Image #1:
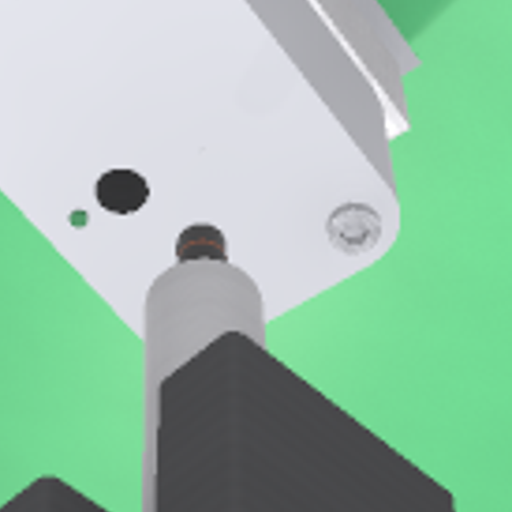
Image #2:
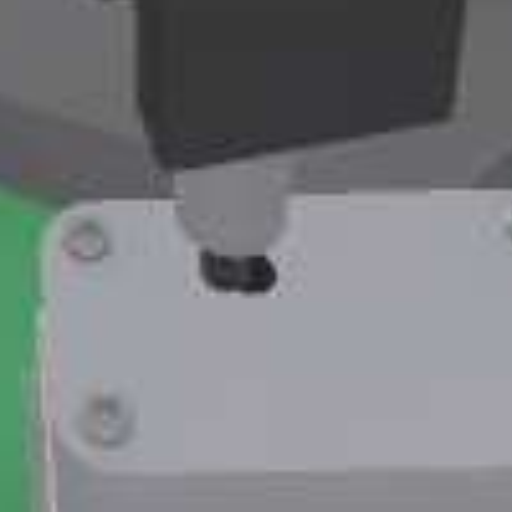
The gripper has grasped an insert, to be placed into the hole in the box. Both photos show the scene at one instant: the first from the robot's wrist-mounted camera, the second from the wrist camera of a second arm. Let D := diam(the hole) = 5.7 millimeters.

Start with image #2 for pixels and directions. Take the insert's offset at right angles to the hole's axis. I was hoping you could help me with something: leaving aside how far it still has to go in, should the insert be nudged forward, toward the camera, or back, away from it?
back

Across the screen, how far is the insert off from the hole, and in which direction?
2.8 mm to the left
